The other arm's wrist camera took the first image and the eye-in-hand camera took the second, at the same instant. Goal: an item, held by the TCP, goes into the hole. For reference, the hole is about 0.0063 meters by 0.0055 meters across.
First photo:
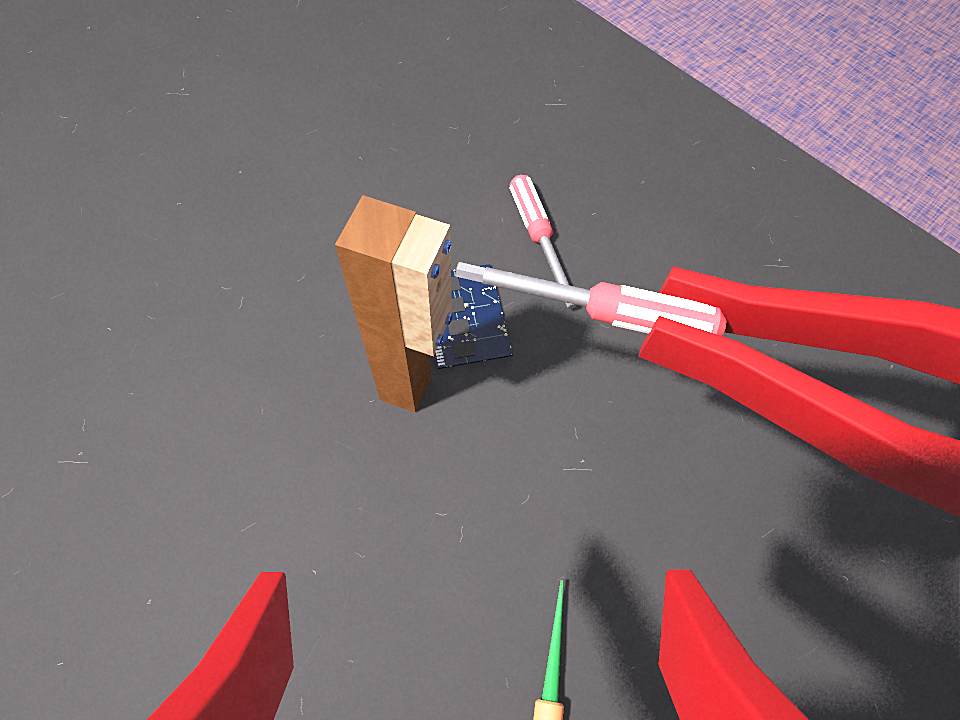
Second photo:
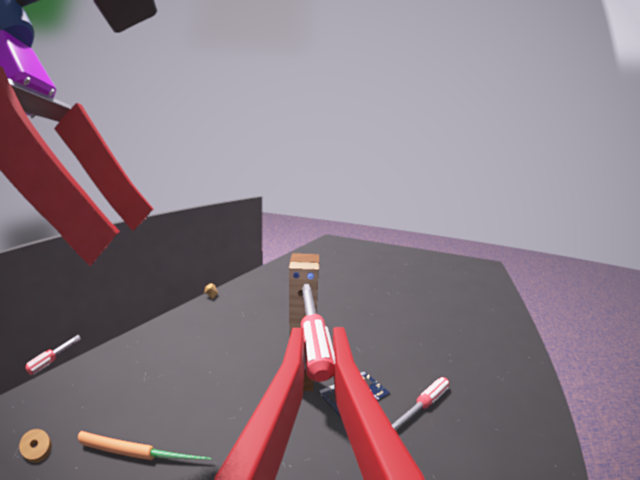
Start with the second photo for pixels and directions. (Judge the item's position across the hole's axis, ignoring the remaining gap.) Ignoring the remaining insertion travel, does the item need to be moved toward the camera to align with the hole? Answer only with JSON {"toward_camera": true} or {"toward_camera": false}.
{"toward_camera": false}
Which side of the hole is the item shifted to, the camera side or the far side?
The camera side, 8 mm.
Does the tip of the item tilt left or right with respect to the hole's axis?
Left
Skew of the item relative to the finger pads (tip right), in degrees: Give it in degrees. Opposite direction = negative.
-6
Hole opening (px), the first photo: (438, 285)
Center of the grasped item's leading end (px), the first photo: (457, 269)
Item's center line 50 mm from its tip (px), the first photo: (595, 300)
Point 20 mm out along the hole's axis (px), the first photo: (490, 301)
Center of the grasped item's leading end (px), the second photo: (306, 287)
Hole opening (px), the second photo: (301, 293)
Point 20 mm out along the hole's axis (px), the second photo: (299, 305)
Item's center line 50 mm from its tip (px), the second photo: (312, 323)
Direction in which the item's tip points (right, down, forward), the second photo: [-0.11, -0.26, 0.96]
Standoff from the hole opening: 6 mm
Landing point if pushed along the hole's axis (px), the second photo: (306, 284)
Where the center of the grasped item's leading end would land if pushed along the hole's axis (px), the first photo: (442, 264)
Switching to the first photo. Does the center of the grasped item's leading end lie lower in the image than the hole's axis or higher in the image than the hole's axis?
Higher
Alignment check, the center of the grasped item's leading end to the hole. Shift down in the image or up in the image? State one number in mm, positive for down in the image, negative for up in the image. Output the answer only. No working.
7
